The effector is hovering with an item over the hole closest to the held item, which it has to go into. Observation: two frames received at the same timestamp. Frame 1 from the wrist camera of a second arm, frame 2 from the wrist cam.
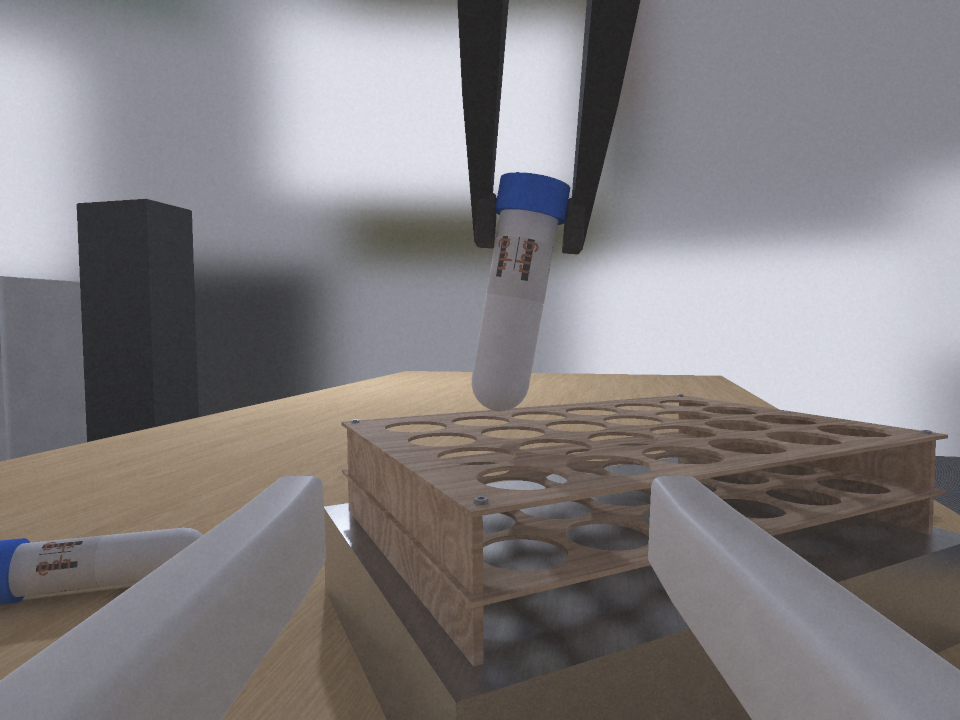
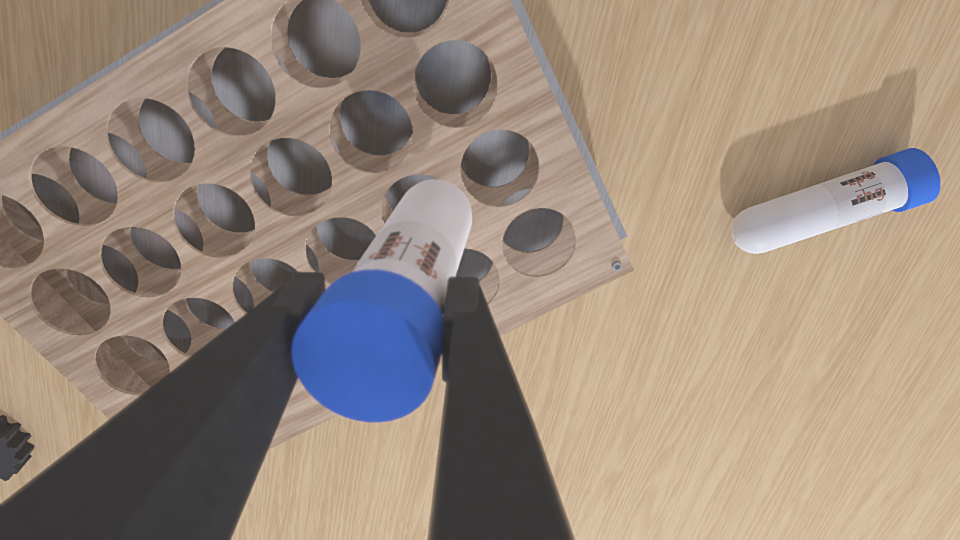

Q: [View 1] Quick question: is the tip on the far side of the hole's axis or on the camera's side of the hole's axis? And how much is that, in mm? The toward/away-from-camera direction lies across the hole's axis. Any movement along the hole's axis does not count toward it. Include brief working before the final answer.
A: View 1: tip at (495, 410), hole at (513, 432)
View 2: tip at (441, 204), hole at (420, 212)
Let g be the gap along the axis, d the offset away from view 1's camera, and s the offset to the right in view 1
s ≈ -7.8 mm
In view 1 it looks 9.4 mm out along the axis: 0.98 g + 0.19 d = 9.4
In view 2 it looks -3.1 mm out along the axis: 0.34 g + 0.94 d + 0.09 s = -3.1
Solving: g = 10.8 mm, d = -6.5 mm
Final answer: camera's side, 6.5 mm

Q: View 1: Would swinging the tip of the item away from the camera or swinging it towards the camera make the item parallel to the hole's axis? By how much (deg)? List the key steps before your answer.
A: If it were straight, the item would be seen about 81° from end-on
It's seen about 82° from end-on
Its rear end leans 82 - 81 = 1° away from the camera, so its tip points towards the camera
Final answer: away, 1 degree
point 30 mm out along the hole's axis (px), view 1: (513, 364)
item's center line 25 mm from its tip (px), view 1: (505, 353)
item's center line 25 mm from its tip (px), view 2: (428, 231)
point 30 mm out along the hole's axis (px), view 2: (418, 243)
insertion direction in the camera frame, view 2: [-0.07, -0.43, 0.90]
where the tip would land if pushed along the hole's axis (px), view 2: (440, 195)
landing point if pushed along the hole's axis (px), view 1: (495, 434)
